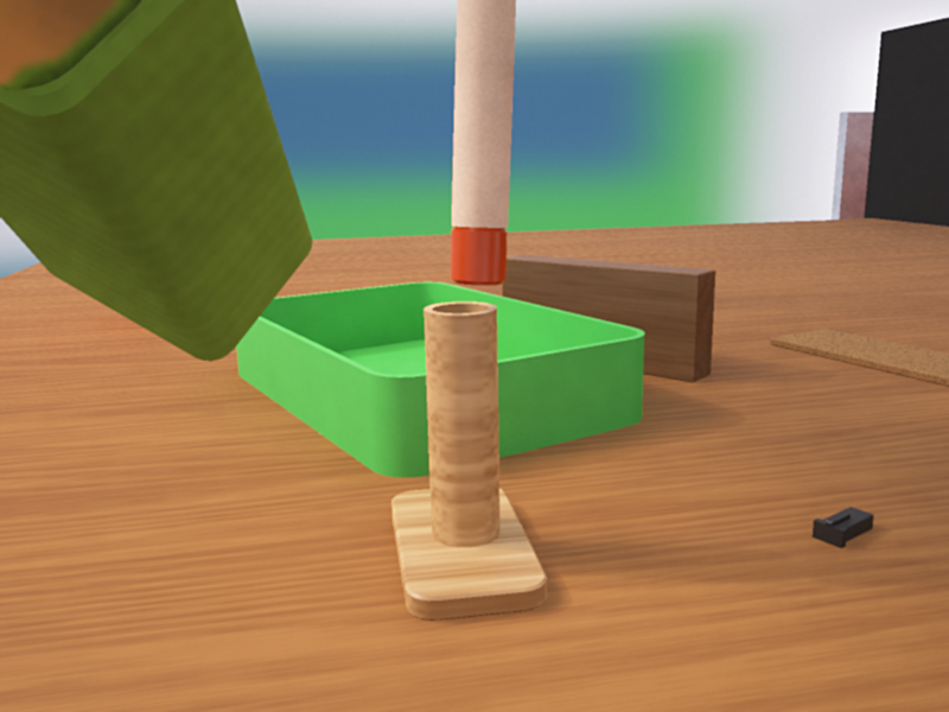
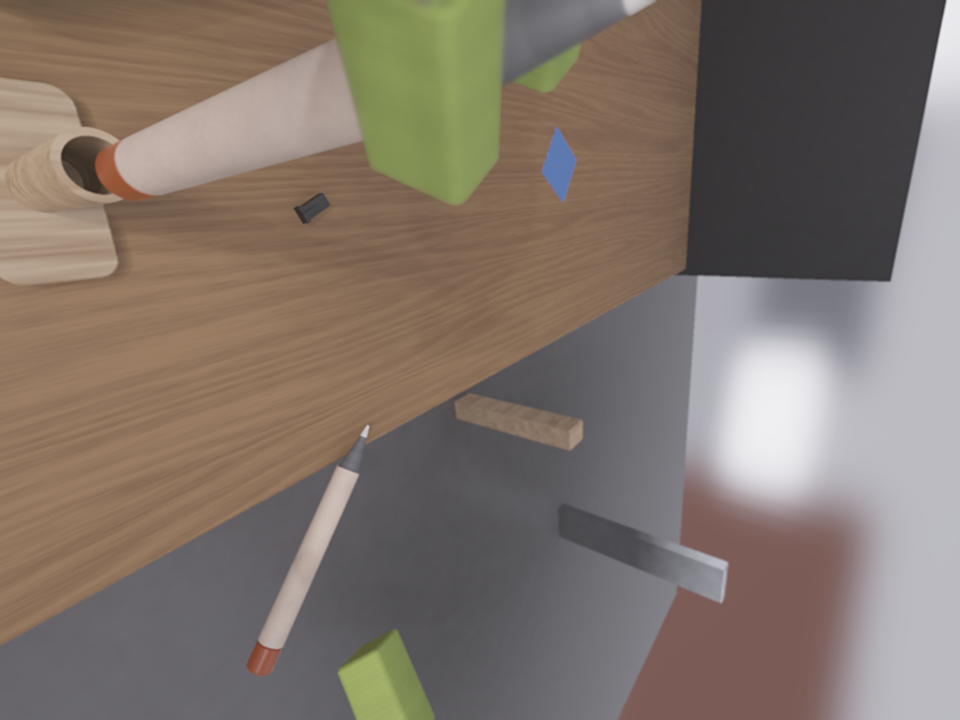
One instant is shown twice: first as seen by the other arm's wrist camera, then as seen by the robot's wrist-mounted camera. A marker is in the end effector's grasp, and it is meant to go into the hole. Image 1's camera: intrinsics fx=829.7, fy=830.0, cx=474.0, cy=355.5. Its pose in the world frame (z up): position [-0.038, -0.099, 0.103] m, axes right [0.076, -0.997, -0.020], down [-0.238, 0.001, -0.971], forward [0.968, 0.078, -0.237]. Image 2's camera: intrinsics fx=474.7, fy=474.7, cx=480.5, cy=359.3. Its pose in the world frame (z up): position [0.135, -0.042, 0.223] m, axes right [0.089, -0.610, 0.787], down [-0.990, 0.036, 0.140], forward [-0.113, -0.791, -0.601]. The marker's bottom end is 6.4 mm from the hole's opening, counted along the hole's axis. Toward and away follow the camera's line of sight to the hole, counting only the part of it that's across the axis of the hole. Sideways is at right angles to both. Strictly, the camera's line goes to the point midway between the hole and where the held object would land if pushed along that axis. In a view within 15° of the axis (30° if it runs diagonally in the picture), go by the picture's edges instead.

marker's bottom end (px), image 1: (478, 283)
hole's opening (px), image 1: (460, 308)
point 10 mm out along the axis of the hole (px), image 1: (459, 267)
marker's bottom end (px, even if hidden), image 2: (126, 173)
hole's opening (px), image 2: (96, 165)
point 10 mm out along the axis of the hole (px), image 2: (109, 161)
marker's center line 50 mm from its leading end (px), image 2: (227, 137)
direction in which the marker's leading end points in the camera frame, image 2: [-0.82, -0.08, 0.57]
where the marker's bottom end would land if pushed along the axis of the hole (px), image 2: (118, 176)
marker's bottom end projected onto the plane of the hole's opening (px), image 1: (478, 309)
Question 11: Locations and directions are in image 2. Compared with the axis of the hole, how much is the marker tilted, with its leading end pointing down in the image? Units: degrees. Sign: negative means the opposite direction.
1
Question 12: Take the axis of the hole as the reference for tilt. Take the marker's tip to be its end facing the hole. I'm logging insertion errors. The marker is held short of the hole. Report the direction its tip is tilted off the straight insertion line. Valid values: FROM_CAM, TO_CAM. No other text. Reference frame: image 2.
TO_CAM
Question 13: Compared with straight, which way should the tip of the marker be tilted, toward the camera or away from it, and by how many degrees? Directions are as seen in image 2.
Away from the camera, 4°
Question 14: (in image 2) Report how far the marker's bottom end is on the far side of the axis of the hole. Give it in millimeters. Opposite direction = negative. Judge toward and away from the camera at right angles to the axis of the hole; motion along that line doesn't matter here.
3.0
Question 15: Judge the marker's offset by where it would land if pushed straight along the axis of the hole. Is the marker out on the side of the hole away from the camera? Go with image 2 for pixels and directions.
Yes
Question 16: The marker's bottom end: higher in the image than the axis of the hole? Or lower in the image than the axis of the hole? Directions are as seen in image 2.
lower
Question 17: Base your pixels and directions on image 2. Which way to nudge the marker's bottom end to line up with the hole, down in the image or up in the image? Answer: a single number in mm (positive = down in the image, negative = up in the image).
-3.6
